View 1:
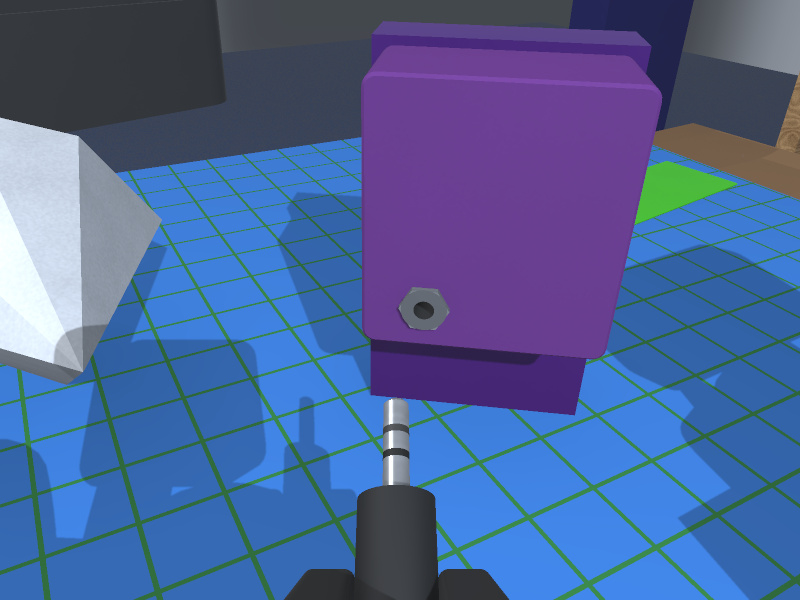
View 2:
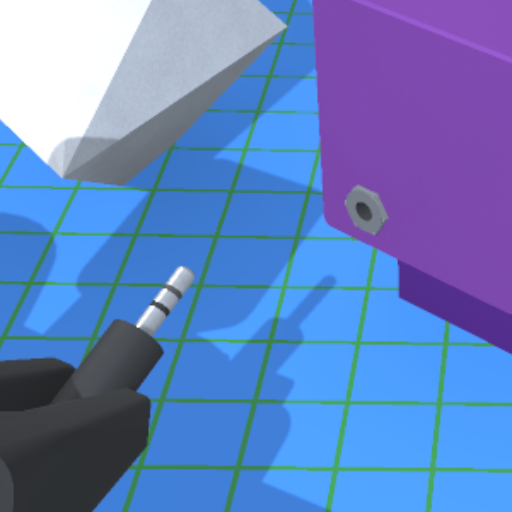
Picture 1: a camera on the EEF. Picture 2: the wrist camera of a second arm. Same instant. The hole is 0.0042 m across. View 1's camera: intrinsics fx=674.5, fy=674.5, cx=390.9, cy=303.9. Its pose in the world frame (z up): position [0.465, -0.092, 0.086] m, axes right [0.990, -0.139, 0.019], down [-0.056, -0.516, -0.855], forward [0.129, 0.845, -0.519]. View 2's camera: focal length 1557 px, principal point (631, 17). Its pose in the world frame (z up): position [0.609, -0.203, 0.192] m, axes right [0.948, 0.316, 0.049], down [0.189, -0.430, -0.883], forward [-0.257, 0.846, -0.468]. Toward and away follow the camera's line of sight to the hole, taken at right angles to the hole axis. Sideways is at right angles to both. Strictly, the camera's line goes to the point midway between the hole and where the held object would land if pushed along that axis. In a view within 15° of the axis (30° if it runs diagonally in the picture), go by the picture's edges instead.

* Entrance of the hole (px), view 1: (423, 310)
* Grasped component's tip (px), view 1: (396, 402)
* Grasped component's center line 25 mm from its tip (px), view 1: (396, 591)
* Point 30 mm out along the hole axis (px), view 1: (407, 405)
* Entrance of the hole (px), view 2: (364, 211)
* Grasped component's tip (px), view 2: (188, 270)
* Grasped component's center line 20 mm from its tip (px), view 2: (116, 367)
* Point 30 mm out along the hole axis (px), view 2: (250, 287)
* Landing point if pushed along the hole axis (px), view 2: (360, 162)
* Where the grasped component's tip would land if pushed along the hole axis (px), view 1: (423, 260)
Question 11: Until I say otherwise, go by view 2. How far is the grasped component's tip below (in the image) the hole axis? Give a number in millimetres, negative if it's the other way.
-8.4
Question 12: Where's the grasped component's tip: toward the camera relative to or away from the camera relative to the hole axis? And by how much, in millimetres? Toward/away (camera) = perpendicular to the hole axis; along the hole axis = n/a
Toward, 7.5 mm
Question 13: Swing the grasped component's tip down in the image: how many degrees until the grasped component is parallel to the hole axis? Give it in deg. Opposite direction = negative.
+21
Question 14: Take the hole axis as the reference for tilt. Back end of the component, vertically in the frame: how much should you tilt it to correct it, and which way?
21°, up
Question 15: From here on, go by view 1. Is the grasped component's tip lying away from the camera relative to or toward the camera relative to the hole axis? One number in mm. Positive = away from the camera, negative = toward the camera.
-11.1
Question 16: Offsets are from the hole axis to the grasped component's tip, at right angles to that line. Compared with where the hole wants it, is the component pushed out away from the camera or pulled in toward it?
Pulled in
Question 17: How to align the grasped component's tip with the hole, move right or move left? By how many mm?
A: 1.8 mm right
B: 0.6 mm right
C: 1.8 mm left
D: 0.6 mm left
A
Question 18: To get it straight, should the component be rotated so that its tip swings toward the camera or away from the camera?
Away from the camera
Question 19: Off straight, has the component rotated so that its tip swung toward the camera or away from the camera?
Toward the camera
